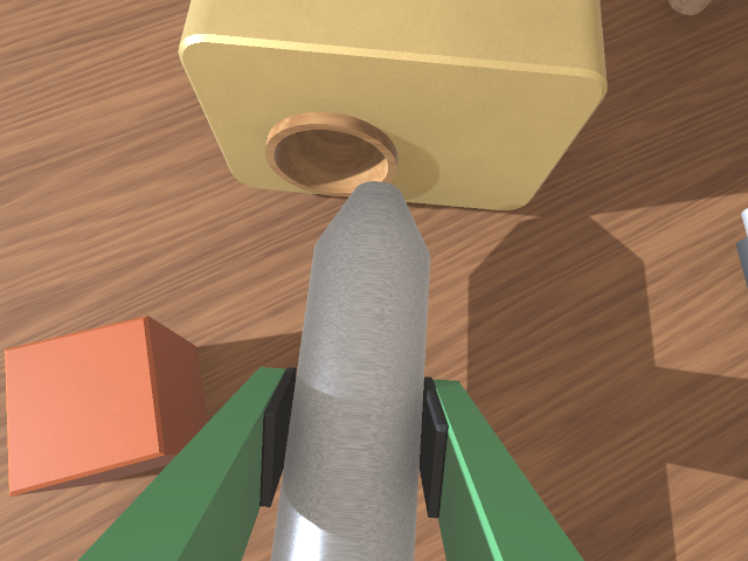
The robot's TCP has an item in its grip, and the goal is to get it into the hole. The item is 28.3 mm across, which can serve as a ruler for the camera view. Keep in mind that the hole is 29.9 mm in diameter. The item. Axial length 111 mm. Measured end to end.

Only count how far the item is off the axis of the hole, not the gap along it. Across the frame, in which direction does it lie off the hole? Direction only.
right

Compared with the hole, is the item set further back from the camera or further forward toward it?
Further forward
